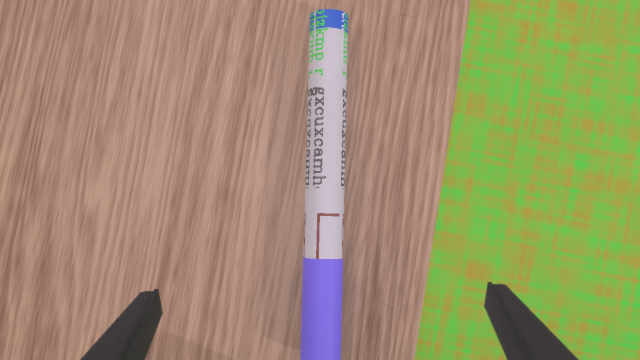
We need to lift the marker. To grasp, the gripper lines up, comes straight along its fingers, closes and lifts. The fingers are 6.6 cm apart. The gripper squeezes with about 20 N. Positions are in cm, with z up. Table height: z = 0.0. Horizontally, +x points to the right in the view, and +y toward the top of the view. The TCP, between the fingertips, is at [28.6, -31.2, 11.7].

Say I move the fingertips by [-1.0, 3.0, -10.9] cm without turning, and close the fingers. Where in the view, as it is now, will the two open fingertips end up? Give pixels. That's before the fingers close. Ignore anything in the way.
[217, 183] and [378, 180]

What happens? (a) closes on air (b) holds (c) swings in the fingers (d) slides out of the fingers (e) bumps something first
b

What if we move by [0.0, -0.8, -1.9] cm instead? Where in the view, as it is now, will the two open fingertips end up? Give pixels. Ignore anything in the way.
[183, 321] and [462, 315]

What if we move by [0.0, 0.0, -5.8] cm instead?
[216, 271] and [429, 267]
